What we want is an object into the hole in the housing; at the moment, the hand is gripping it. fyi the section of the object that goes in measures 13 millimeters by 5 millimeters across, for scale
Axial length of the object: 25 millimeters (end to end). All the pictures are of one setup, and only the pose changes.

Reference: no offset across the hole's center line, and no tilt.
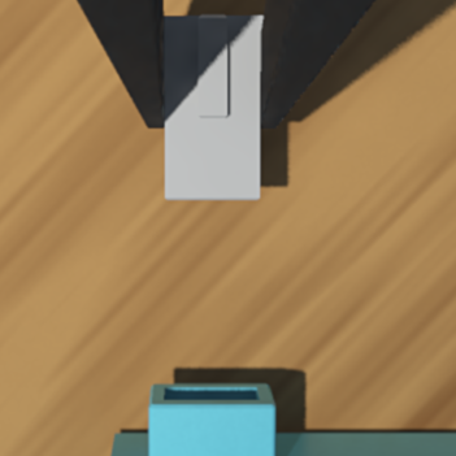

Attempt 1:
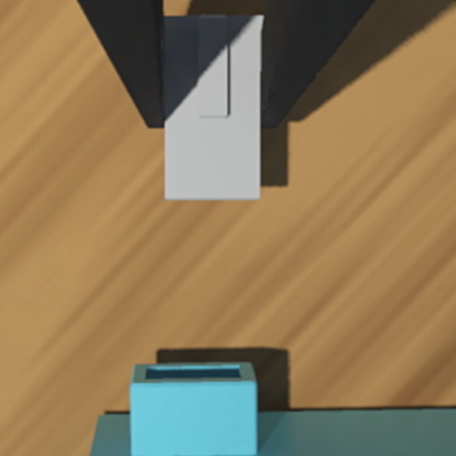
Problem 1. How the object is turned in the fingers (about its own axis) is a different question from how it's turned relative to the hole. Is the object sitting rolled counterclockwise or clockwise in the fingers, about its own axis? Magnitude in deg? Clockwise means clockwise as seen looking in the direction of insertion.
0°
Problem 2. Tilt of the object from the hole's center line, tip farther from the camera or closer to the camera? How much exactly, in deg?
0°
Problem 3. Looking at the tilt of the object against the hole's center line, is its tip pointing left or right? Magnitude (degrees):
Left, 1°
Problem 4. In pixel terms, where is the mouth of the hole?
(192, 372)
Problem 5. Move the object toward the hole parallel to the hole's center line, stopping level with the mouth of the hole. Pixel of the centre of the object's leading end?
(213, 371)

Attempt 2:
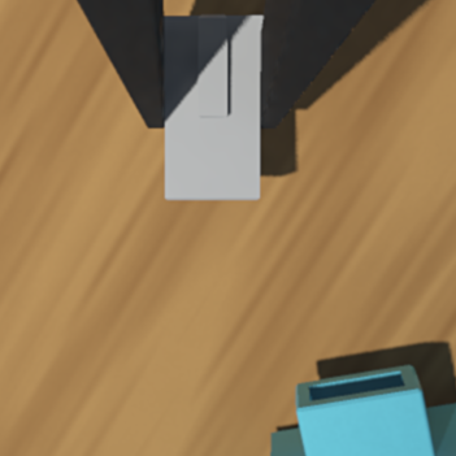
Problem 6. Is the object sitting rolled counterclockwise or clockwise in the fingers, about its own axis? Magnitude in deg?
0°
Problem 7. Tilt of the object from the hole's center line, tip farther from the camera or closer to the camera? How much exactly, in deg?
Closer, 4°
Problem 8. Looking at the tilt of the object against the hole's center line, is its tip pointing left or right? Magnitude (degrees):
Left, 12°
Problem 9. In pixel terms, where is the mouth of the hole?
(355, 386)
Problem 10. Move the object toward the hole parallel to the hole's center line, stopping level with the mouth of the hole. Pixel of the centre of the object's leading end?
(256, 404)
